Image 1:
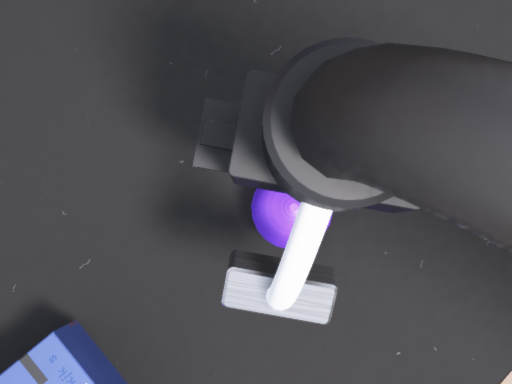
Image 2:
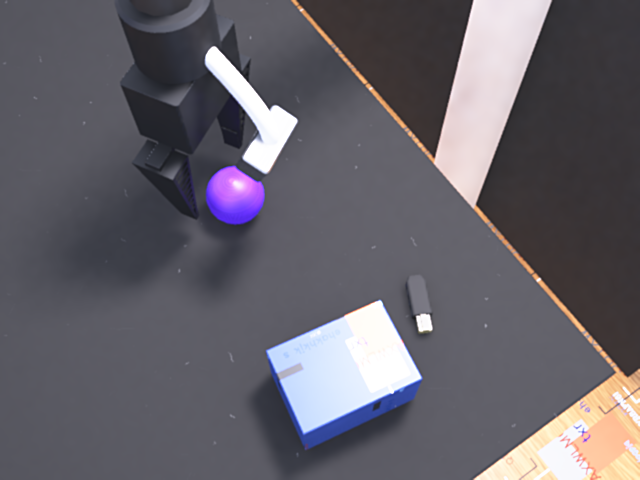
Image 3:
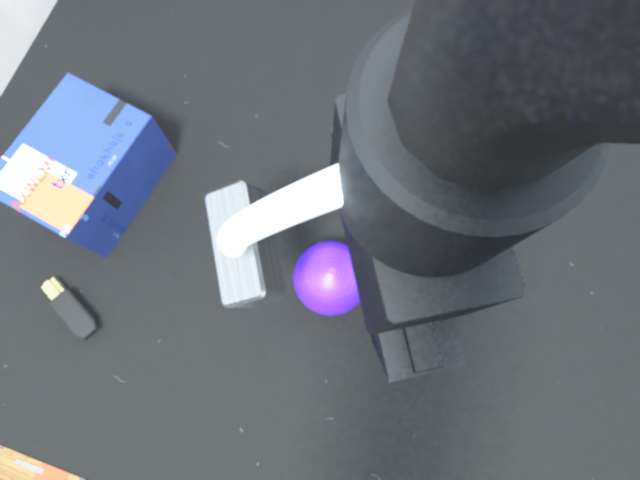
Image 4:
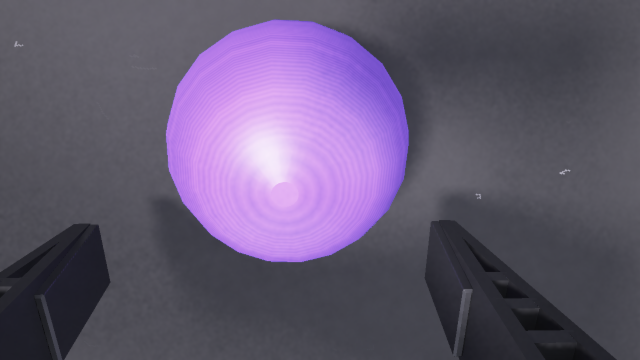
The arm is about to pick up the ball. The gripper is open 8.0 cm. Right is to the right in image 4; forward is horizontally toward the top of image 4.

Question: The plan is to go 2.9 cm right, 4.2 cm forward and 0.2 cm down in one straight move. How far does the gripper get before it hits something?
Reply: About 3.4 cm
